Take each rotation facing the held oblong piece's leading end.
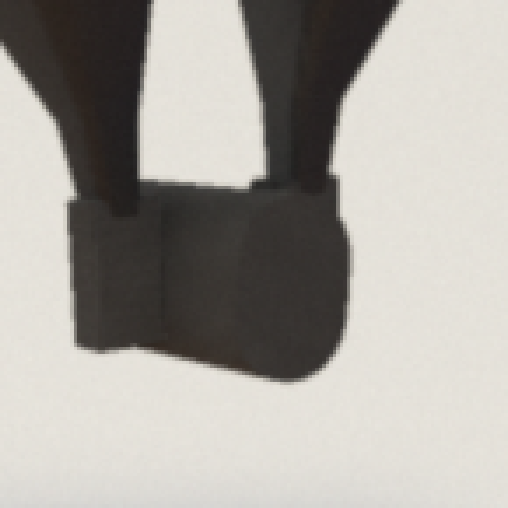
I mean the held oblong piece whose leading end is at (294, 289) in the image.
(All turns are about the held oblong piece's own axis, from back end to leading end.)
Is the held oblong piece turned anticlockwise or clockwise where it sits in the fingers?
clockwise

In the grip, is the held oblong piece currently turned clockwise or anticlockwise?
clockwise
